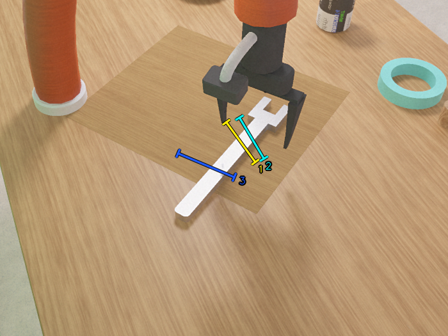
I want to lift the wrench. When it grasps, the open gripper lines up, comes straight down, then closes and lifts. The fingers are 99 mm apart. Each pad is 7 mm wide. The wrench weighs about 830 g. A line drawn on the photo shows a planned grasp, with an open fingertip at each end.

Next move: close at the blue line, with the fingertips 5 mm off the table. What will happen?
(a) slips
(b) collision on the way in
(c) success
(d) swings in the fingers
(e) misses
d
